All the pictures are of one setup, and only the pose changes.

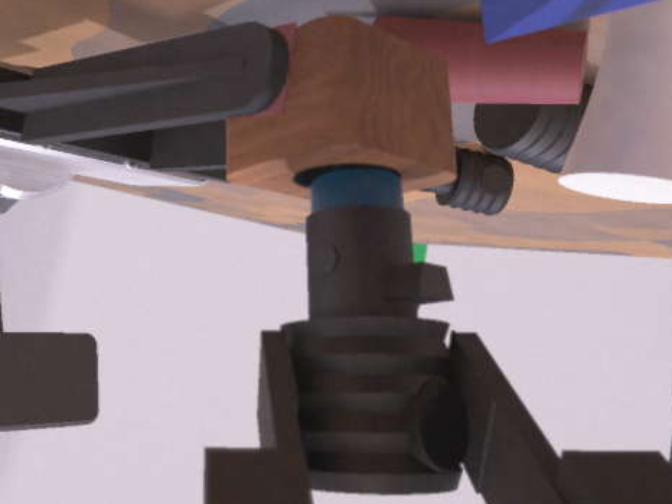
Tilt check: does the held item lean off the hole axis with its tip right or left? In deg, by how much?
left, 1 deg
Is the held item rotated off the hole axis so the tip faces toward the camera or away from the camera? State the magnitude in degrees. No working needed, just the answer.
away, 2 deg
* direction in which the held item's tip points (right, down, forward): [0.01, -0.95, 0.31]

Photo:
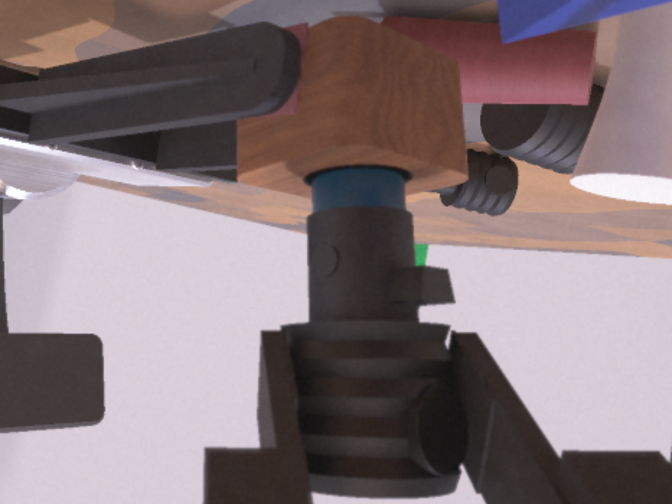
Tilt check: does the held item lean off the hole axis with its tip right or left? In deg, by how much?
0 deg
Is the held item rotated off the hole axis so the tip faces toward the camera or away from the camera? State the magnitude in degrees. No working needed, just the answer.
0 deg
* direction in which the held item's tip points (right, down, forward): [0.01, -0.96, 0.27]

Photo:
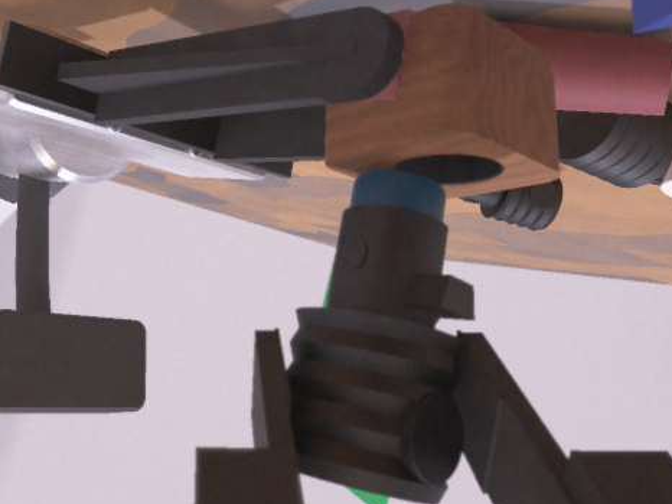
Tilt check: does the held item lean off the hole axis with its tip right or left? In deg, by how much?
right, 8 deg
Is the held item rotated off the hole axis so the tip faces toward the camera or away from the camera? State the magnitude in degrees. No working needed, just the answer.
away, 4 deg
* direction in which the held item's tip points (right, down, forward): [0.22, -0.93, 0.29]

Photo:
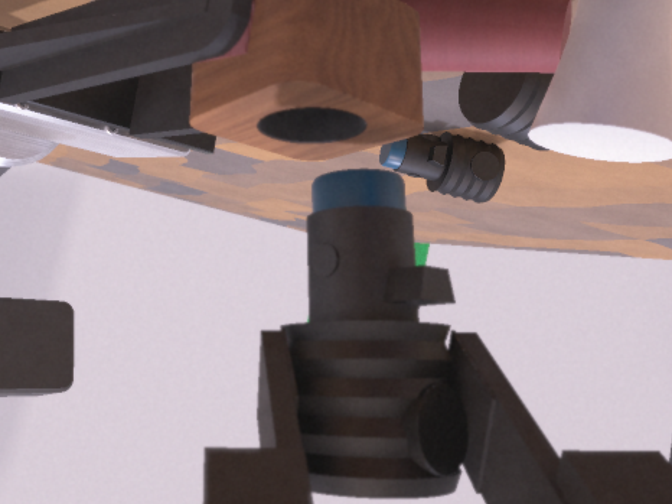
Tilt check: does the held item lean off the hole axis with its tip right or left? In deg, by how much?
left, 2 deg
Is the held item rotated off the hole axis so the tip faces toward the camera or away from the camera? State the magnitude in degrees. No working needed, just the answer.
0 deg
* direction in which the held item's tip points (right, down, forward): [0.01, -0.96, 0.27]

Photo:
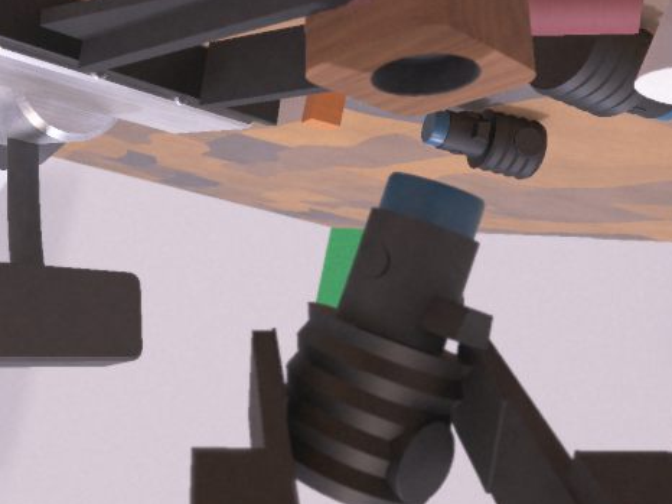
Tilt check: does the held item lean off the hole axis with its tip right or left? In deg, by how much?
right, 21 deg
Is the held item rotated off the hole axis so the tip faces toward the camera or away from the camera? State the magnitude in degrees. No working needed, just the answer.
toward, 7 deg
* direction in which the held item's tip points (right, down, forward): [0.33, -0.94, 0.04]

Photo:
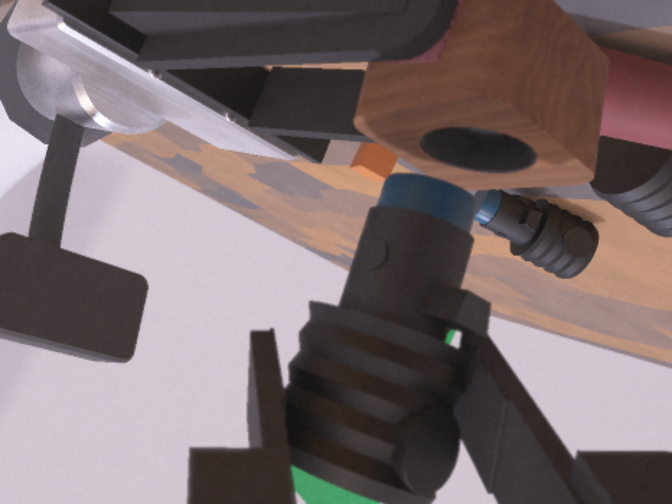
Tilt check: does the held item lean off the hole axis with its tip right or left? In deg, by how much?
right, 5 deg
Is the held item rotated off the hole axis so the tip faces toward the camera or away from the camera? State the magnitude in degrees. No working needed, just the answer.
toward, 3 deg
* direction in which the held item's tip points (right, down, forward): [0.34, -0.92, 0.21]

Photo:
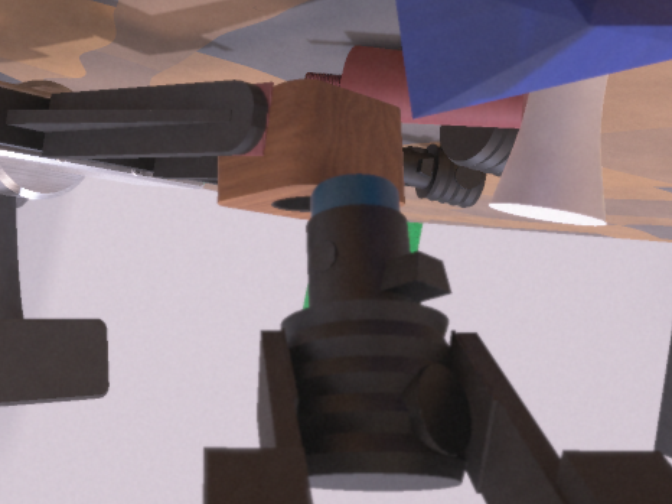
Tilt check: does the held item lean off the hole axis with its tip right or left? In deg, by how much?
left, 1 deg
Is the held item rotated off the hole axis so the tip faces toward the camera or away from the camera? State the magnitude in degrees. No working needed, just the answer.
away, 15 deg
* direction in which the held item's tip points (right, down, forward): [0.03, -0.88, 0.48]

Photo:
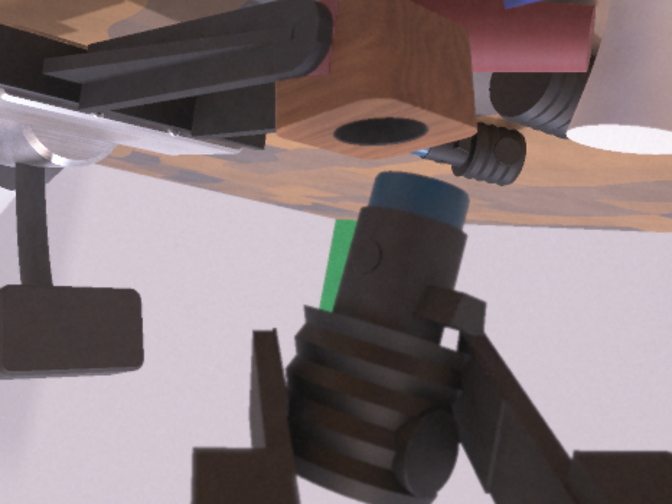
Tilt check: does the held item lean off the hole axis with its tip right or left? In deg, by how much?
right, 17 deg
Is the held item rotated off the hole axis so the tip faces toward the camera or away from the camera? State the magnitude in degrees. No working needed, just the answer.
0 deg
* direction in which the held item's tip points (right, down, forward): [0.29, -0.94, 0.16]
